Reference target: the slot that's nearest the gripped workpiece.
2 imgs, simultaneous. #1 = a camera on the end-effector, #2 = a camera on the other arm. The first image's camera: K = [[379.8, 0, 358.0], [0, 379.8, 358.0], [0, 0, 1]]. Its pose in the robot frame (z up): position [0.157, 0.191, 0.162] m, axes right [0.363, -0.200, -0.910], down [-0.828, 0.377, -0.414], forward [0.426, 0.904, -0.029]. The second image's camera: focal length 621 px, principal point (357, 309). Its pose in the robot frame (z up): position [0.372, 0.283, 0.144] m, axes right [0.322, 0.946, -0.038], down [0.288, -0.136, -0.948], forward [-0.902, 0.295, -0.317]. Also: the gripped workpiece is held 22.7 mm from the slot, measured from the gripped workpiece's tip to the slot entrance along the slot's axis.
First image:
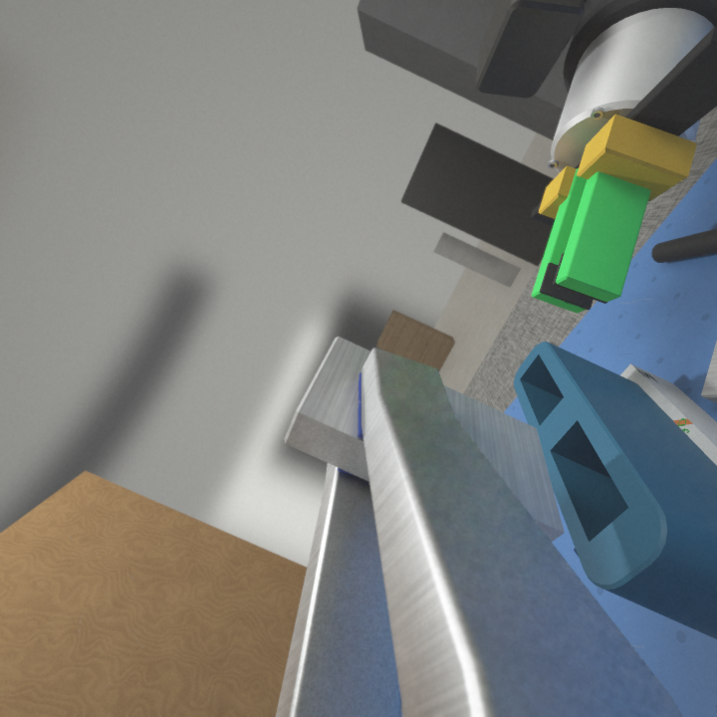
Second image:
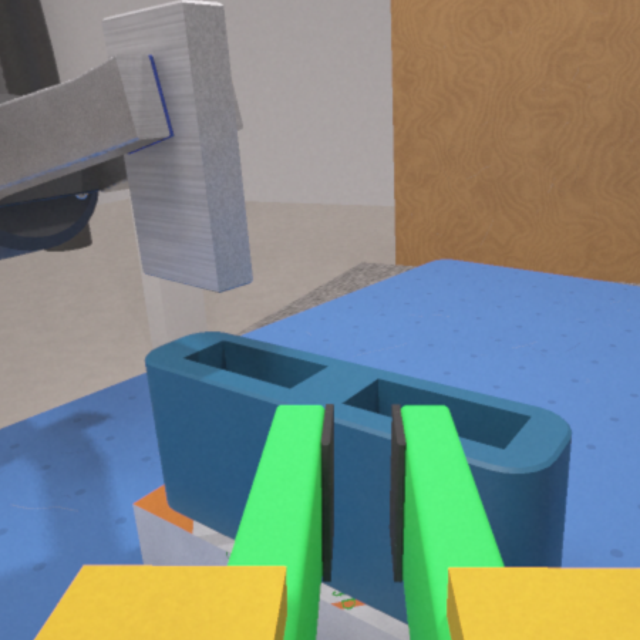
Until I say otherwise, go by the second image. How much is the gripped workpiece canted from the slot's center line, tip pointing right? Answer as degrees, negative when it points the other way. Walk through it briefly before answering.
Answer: Tip at (196, 278)
50 mm back along its center line: (171, 97)
If it were straight, that would be at (173, 97)
The difference has a component of 2.3 px left
At about 3.91 px/mm, that's 2.3 / 3.91 = 0.6 mm
Its tail end leans asin(0.6 / 50) = 1° that way, so its tip points right
Answer: 1
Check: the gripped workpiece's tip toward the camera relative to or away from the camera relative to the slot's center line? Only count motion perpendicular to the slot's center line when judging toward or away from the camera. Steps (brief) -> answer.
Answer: The second image: tip at (196, 278), slot at (253, 362)
The first image: tip at (537, 485), slot at (582, 474)
Let g be the gap along the axis, d the offset away from the second image's camera, and s the offset to the right in the second image
s ≈ -13.4 mm
In the second image it looks 25.8 mm out along the axis: 0.92 g + 0.38 d + 0.02 s = 25.8
In the first image it looks 8.4 mm across the axis (down is positive): 0.95 d + 0.31 s = 8.4
Solving: g = 22.9 mm, d = 13.2 mm
Answer: Away
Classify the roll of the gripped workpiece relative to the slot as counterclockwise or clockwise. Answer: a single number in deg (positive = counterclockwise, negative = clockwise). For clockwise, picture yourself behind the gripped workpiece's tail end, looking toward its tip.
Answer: -6
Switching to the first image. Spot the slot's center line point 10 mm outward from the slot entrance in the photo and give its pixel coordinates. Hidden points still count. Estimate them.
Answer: (555, 462)
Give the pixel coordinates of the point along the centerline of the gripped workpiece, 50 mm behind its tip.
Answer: (379, 413)
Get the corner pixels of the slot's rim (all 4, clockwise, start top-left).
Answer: (577, 420), (628, 507), (588, 542), (550, 450)
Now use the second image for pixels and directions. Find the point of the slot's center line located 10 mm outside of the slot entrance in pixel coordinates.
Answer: (250, 329)
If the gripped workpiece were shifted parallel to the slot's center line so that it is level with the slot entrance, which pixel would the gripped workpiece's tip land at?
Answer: (205, 351)
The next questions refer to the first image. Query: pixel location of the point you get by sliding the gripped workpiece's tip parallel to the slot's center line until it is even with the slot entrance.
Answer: (607, 517)
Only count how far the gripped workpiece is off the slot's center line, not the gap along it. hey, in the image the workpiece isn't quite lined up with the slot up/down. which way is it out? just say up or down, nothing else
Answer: down
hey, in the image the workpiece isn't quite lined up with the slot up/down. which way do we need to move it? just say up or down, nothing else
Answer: up
